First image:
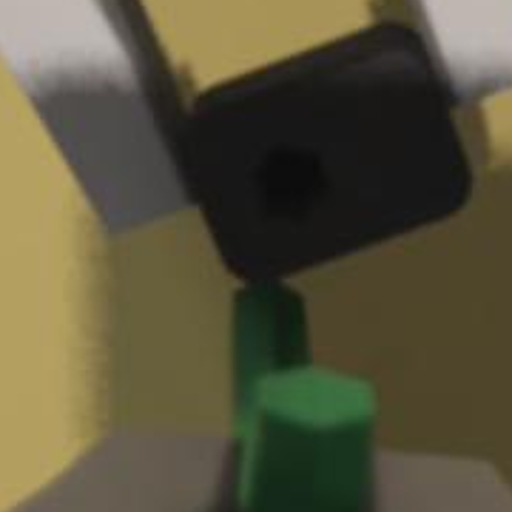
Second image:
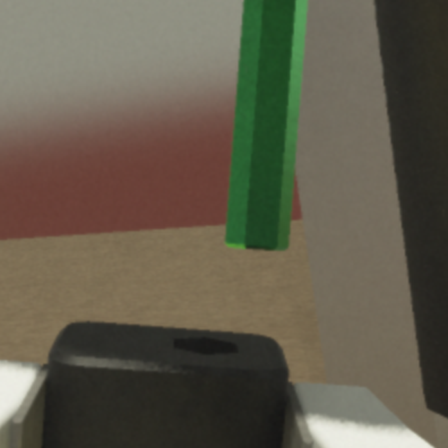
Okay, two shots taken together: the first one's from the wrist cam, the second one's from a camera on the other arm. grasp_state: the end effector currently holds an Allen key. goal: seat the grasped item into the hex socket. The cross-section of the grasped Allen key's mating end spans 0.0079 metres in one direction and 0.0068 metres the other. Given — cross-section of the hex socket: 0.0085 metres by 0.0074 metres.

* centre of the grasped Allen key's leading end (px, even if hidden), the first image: [266, 311]
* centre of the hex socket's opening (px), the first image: [290, 185]
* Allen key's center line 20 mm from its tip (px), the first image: [271, 408]
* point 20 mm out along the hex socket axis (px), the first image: [286, 237]
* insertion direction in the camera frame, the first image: [-0.03, -0.25, 0.97]
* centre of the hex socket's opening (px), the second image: [205, 345]
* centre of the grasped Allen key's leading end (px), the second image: [256, 249]
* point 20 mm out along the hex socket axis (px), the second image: [220, 173]
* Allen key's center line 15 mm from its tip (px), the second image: [266, 126]
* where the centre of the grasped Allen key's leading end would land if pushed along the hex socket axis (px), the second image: [248, 332]
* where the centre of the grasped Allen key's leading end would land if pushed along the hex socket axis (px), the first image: [269, 280]
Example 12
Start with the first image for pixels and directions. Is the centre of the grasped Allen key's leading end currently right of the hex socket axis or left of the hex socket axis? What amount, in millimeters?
2.2 mm left
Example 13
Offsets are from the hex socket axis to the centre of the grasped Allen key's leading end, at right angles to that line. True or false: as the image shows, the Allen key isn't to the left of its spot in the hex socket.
False
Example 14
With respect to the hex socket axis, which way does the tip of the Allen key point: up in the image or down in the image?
up
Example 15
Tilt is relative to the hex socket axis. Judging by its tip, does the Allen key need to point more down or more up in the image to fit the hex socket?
down
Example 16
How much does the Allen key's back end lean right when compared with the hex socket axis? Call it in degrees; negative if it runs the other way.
3
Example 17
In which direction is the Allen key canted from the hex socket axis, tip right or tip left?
left
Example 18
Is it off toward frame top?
No
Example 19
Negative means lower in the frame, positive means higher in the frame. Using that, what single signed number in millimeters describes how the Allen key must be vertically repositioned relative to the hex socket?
+9.6 mm
